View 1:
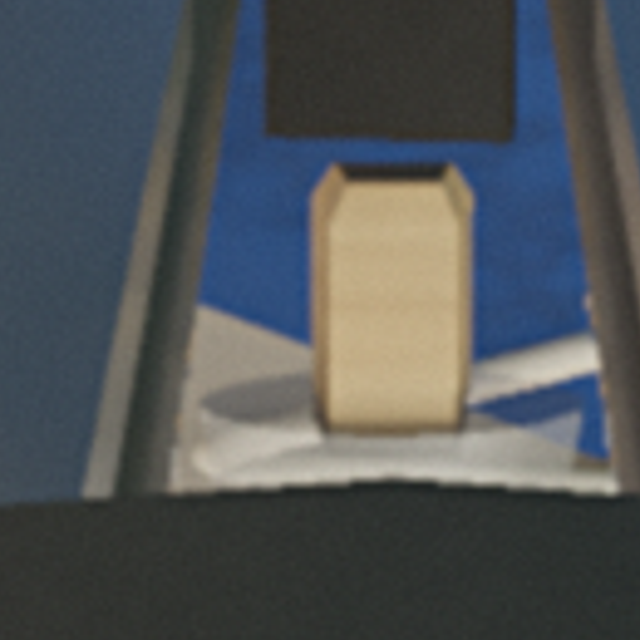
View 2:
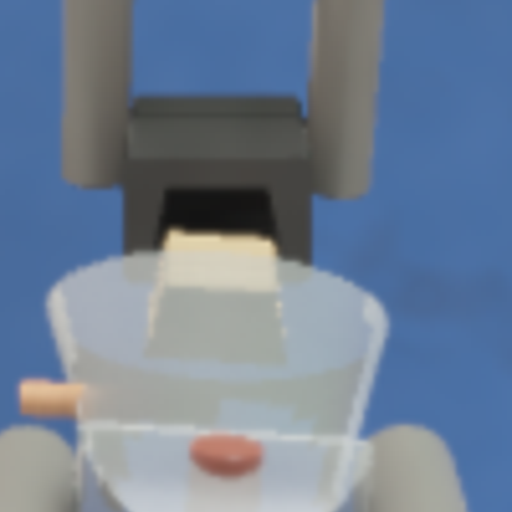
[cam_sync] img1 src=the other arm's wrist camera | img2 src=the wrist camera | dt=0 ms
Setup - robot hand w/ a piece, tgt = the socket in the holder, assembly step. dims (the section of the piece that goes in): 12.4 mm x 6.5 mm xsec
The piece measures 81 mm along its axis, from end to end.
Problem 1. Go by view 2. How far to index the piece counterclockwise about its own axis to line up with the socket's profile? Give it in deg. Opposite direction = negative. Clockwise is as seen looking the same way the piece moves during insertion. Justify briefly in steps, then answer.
Across its tip, its midline runs from [170, 259] to [264, 265]
Matched to the socket, that would run from [170, 262] to [264, 262]
So it's rolled about 4° clockwise
=> 4
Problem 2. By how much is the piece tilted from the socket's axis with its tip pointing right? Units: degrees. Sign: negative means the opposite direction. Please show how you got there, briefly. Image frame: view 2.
Tip at [217, 262]
50 mm back along its center line: [218, 430]
If it were straight, that would be at [218, 430]
The difference has a component of 0.0 px right
At about 13.37 px/mm, that's 0.0 / 13.37 = 0.0 mm
Its rear end leans asin(0.0 / 50) = 0° that way
=> 0
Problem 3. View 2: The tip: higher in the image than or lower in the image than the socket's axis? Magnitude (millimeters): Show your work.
Tip at [217, 262], socket at [217, 221]
Gap along the axis ≈ 5.8 mm
Pushed straight in, it lands at [217, 247]
Its miss has a component of 26.8 px down in the image
Scale that way ≈ 10.04 px/mm
Offset = 26.8 / 10.04 = 2.7 mm
=> lower, 2.7 mm
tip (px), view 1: [393, 173]
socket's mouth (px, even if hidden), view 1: [392, 112]
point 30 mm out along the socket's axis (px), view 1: [389, 485]
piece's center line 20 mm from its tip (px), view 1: [391, 417]
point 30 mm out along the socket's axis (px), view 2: [217, 303]
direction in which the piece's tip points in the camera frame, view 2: [-0.02, -0.31, 0.95]
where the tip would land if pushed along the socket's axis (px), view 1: [394, 100]
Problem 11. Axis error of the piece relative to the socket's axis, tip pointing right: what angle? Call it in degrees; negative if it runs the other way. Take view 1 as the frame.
0
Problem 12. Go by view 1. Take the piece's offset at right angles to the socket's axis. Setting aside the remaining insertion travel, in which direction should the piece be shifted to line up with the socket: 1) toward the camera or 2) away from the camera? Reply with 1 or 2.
1
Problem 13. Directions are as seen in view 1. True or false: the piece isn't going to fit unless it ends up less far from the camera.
True
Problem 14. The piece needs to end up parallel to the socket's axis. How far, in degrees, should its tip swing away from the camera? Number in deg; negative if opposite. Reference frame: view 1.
0
